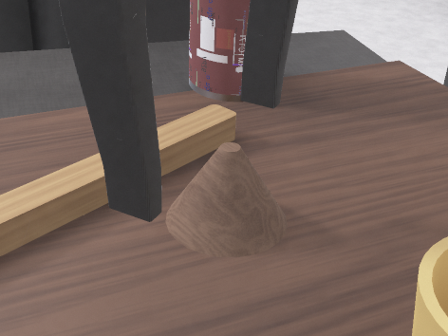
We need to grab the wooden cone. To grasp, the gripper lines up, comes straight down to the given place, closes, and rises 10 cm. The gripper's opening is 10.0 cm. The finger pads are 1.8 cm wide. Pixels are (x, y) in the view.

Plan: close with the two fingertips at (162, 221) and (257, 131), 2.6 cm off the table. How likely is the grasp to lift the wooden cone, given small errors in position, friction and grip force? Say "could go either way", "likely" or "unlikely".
could go either way
